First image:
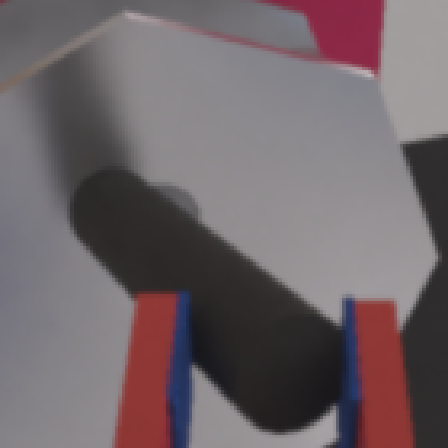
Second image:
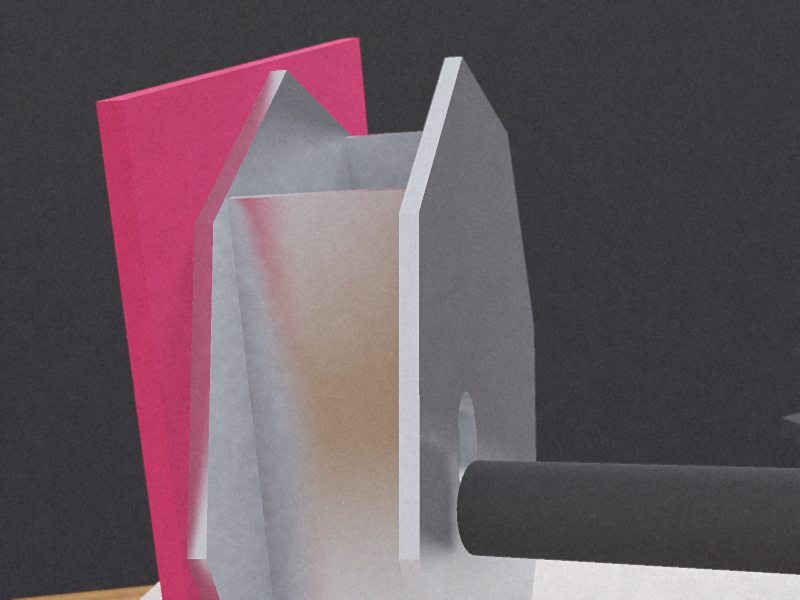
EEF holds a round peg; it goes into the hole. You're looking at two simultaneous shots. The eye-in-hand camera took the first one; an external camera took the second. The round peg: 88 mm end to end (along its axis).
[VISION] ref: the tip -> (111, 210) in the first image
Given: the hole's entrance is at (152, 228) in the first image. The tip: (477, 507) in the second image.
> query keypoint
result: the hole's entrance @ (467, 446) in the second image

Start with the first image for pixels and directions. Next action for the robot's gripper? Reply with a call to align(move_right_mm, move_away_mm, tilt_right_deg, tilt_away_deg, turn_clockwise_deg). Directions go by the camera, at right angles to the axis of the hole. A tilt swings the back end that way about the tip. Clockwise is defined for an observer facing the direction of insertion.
align(6.1, 12.0, -8, 13, 0)
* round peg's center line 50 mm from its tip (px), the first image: (196, 287)
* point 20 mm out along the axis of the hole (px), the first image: (182, 277)
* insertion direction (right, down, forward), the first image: [-0.44, -0.58, 0.68]
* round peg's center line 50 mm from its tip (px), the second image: (718, 518)
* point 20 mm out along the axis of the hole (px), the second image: (562, 445)
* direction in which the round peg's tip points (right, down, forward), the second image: [-0.88, 0.03, 0.47]
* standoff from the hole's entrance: 2.8 mm
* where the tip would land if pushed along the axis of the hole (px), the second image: (463, 507)
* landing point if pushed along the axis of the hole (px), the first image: (107, 203)

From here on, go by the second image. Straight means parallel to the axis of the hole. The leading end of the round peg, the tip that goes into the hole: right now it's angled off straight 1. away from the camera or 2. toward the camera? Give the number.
1

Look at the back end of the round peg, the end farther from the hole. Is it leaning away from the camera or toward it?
Toward it

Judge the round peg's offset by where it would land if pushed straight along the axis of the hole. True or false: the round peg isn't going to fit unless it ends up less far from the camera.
False

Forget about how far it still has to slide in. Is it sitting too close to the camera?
Yes
